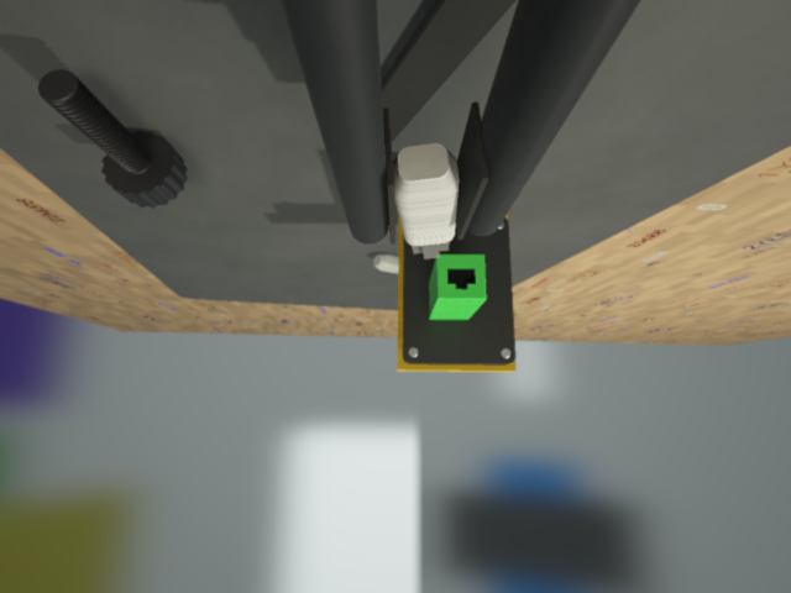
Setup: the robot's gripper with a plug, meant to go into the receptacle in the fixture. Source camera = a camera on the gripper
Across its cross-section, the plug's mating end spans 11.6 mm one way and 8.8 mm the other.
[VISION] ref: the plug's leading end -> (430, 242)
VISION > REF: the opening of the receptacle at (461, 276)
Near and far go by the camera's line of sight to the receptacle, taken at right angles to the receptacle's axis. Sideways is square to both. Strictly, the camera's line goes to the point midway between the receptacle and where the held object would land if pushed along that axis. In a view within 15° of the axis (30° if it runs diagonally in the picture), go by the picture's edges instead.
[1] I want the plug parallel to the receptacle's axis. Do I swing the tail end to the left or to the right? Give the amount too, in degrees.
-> Right, 5°

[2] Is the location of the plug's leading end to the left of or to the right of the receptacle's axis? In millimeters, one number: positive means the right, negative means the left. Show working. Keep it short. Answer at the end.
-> Tip at (430, 242), receptacle at (461, 276)
Gap along the axis ≈ 37.9 mm
Pushed straight in, it lands at (423, 274)
Its miss has a component of 36.1 px to the left
Scale that way ≈ 2.38 px/mm
Offset = 36.1 / 2.38 = 15.2 mm
So: -15.2

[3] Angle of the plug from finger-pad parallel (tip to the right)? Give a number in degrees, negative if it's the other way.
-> 6

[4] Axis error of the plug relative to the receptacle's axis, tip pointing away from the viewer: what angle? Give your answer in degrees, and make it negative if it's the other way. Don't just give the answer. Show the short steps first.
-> Tip at (430, 242)
50 mm back along its center line: (423, 171)
If it were straight, that would be at (447, 161)
The difference has a component of 15.6 px toward the viewer
At about 4.15 px/mm, that's 15.6 / 4.15 = 3.8 mm
Its tail end leans asin(3.8 / 50) = 4° that way, so its tip points away from the viewer
So: 4

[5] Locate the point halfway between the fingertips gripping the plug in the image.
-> (423, 212)

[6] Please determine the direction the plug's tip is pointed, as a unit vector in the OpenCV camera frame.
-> [0.11, 0.19, 0.98]

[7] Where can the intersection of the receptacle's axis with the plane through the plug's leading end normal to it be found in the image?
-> (478, 244)
